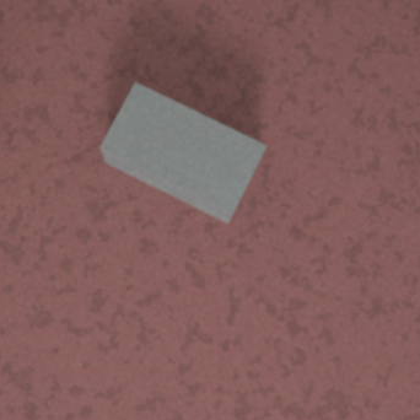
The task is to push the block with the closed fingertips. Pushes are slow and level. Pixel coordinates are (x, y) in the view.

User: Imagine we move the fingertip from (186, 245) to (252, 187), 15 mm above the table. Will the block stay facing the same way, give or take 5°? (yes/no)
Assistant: no
